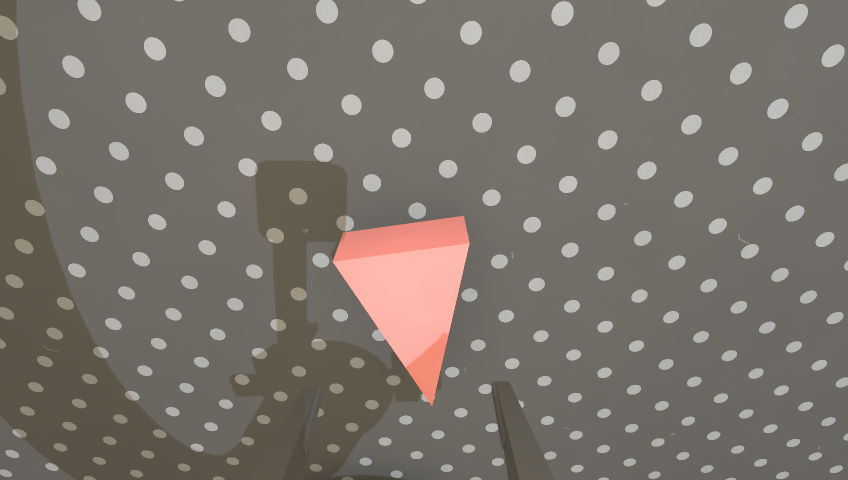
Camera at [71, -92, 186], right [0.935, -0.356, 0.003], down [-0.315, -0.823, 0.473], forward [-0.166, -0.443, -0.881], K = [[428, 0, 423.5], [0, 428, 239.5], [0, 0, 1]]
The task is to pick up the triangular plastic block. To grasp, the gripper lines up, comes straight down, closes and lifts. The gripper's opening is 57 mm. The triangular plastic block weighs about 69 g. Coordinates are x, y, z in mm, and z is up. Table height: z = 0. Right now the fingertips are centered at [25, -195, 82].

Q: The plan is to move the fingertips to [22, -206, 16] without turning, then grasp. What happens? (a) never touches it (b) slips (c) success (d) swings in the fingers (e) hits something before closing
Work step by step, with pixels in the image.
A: Open fingertips: [353, 301] and [470, 297]
Their height above the table: 16 mm
Way in: clear.
The fingers overlap it by 12 mm from their tips.
Width at the pads: 39 mm
Once gripped, the pads press on it about 15° from head-on.
Weight: about 69 g
Center of mass: [413, 294], 2 mm horizontally from the middle of where it's gripped
The pads can hold that.
Answer: c
